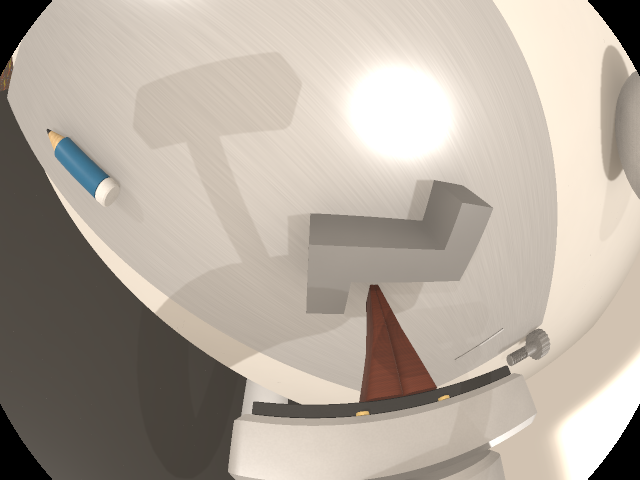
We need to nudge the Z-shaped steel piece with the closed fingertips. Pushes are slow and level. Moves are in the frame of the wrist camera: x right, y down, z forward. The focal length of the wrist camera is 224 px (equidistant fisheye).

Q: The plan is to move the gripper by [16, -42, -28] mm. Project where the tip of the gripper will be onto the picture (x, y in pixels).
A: [416, 219]

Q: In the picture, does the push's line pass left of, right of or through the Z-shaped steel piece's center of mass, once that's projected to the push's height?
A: Right of it

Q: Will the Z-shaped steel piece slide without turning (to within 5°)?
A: No

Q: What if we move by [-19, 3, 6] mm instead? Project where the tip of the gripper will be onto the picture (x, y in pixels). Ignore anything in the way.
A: [339, 296]

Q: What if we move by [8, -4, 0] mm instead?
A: [384, 286]
